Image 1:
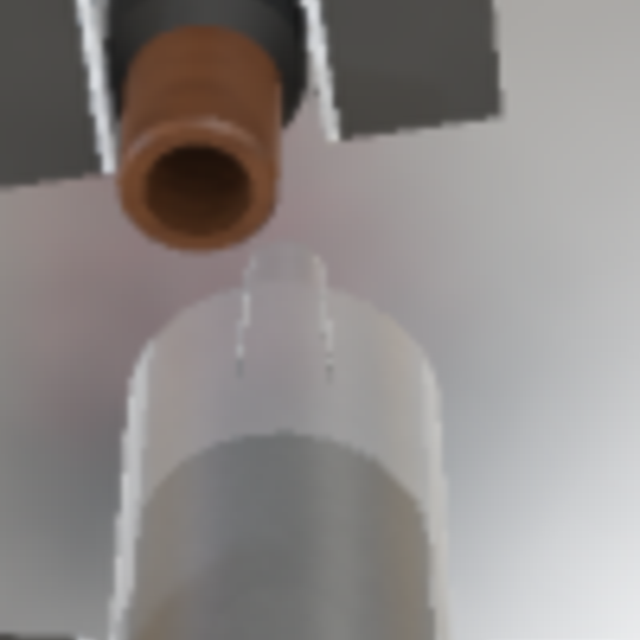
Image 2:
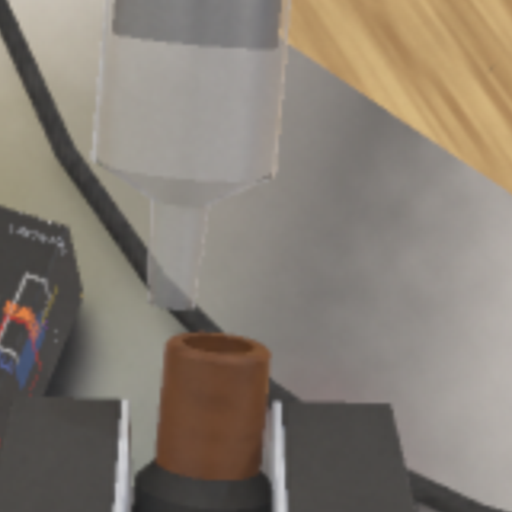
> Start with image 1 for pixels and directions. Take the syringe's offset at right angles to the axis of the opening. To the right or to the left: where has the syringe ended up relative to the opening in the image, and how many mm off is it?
To the right, 5 mm
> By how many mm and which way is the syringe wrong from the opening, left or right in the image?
5 mm right
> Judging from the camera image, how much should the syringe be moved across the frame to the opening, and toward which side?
5 mm toward the left
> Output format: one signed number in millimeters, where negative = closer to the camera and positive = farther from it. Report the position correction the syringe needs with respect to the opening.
-4
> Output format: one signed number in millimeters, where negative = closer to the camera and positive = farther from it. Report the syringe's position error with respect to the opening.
4
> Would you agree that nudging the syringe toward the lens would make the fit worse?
No
